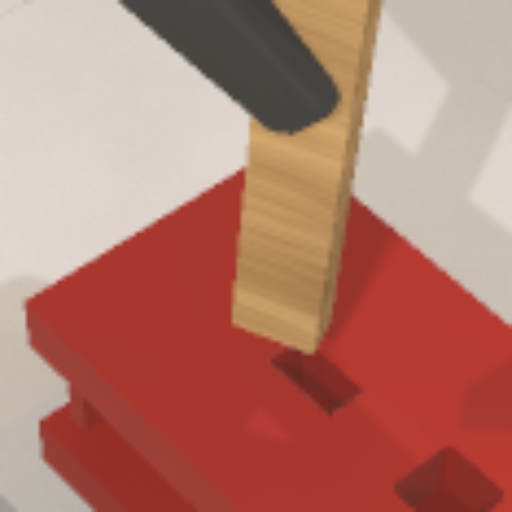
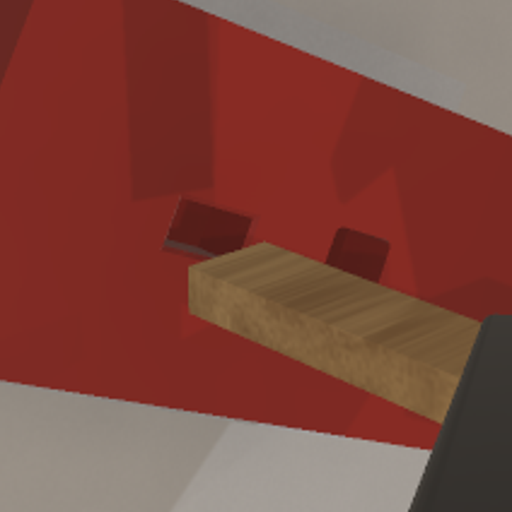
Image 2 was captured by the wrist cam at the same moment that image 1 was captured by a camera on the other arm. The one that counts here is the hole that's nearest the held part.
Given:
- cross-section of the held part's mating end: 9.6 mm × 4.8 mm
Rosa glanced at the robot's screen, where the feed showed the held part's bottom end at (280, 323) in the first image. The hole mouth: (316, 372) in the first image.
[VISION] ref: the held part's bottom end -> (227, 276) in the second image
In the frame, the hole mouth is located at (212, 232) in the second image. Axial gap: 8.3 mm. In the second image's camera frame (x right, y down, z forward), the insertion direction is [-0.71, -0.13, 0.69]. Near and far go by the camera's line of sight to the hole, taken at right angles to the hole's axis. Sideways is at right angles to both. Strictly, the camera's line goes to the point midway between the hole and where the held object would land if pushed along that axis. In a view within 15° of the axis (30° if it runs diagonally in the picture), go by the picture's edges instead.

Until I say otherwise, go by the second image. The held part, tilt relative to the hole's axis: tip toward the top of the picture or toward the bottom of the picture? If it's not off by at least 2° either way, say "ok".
ok
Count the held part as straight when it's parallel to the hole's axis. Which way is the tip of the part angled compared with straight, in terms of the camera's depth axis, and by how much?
Toward the camera, 4°
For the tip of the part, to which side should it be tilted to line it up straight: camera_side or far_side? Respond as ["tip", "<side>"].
["tip", "far_side"]
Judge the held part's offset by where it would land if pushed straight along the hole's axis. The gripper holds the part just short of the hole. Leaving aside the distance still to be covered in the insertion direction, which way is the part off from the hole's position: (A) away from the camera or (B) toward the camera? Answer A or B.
B
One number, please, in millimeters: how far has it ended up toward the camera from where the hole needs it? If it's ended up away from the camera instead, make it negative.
+2.5 mm
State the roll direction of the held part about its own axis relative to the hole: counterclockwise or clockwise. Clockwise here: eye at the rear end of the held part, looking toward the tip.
Counterclockwise
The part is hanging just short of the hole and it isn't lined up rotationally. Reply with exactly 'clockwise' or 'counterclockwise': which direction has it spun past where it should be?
counterclockwise
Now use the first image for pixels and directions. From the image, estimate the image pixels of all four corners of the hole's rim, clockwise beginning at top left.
(269, 357), (304, 334), (363, 387), (329, 411)
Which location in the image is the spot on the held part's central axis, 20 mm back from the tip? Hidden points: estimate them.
(296, 200)
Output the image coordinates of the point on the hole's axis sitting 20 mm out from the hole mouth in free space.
(324, 251)
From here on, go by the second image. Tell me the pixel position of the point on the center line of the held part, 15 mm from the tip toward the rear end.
(330, 318)
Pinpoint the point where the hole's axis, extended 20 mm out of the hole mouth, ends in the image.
(332, 282)
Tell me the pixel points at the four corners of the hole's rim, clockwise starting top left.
(183, 198), (255, 219), (239, 265), (166, 246)
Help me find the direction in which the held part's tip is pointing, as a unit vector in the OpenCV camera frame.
[-0.76, -0.14, 0.64]
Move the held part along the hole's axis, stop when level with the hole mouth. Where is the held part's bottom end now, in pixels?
(180, 255)
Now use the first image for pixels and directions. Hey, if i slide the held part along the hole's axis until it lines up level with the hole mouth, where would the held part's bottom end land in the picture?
(278, 371)
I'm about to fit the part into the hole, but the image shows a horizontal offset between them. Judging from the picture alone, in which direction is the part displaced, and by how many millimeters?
Left, 4.2 mm.
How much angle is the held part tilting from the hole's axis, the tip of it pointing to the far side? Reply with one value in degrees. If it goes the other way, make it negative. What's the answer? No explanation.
2
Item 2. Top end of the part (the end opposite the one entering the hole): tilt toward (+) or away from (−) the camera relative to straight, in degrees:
2°
